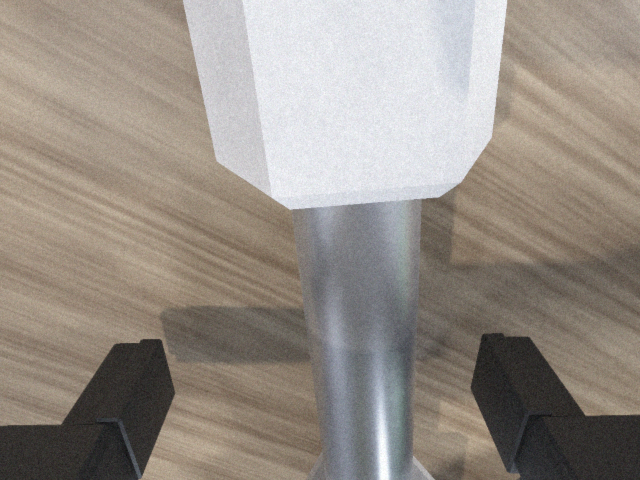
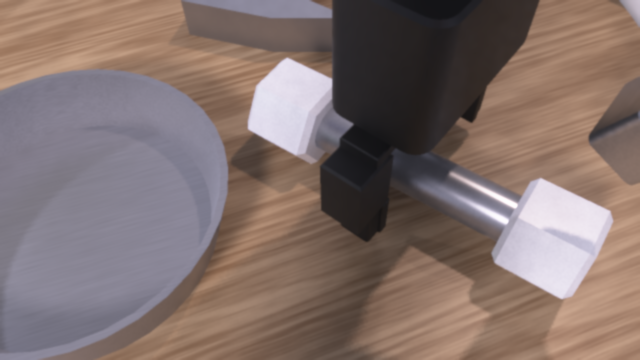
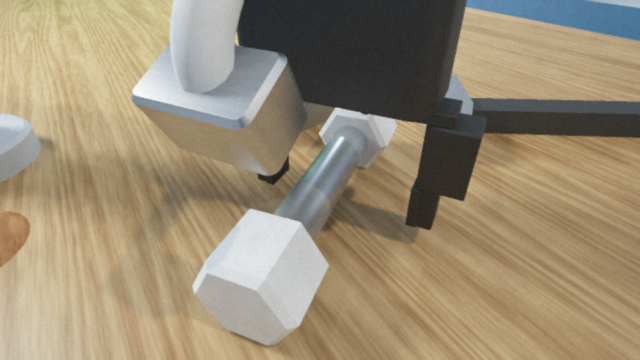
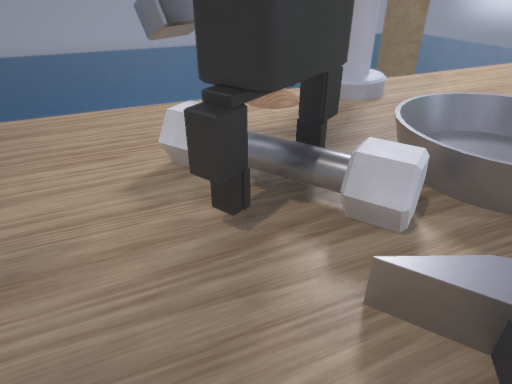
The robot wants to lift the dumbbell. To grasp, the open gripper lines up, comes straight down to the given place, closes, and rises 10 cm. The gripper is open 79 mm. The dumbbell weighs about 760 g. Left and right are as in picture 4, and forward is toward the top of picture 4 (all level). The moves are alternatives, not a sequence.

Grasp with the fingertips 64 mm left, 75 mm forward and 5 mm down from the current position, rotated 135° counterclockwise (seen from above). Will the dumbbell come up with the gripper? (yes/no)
no

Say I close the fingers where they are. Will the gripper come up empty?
No.

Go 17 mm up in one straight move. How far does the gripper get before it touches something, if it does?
All the way
